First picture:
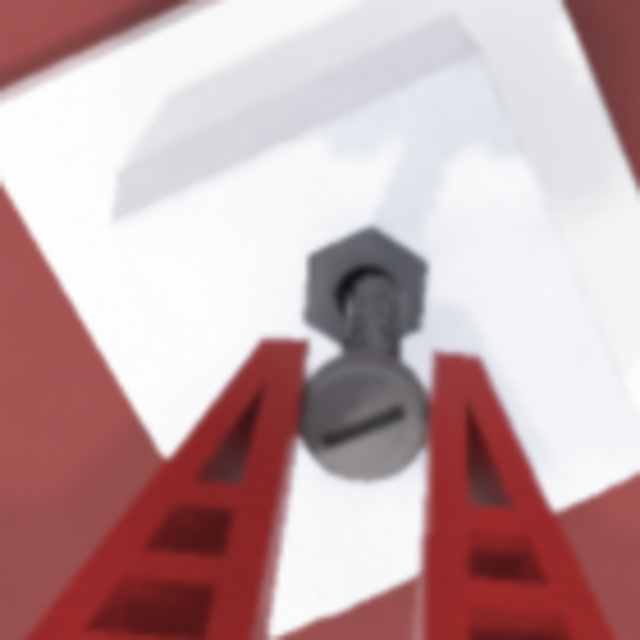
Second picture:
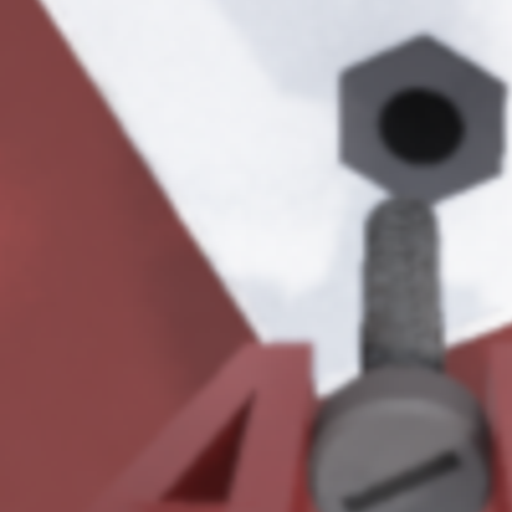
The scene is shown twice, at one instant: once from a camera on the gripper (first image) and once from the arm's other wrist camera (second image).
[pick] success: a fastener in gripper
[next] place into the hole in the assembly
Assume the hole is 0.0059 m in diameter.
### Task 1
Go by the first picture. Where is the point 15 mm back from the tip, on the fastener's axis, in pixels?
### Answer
[370, 367]
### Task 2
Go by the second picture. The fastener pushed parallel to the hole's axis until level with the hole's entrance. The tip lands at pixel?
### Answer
[422, 163]
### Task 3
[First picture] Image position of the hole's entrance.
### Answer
[366, 294]
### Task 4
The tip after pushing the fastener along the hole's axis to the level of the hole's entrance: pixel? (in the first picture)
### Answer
[367, 267]
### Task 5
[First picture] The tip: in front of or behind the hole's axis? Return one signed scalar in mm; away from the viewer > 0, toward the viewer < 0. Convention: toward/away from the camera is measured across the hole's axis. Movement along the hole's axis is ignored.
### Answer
-2.5
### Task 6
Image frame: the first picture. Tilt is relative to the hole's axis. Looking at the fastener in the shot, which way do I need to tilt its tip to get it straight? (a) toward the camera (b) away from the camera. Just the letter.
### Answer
a
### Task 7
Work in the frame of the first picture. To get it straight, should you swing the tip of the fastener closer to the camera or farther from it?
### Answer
closer
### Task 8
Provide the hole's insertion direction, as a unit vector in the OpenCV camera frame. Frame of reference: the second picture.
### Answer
[0.15, -0.44, 0.89]
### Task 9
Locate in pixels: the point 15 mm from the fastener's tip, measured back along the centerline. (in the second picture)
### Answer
[401, 358]
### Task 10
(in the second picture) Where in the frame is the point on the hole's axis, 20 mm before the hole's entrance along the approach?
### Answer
[371, 280]
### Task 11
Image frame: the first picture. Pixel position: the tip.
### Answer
[377, 301]
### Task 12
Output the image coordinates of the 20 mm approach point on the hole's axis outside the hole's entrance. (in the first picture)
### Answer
[391, 379]
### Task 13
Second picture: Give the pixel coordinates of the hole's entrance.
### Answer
[421, 127]
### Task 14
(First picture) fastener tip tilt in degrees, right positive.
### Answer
7.9
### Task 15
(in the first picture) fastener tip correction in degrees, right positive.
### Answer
-7.9
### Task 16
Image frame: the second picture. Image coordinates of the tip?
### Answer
[402, 227]
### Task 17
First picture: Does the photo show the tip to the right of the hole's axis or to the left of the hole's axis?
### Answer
Right
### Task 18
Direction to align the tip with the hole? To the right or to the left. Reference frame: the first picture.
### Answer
Left
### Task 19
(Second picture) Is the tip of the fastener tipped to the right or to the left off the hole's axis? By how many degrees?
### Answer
8.0° left
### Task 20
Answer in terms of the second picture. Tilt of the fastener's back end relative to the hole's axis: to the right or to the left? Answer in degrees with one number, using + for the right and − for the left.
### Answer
+8.0
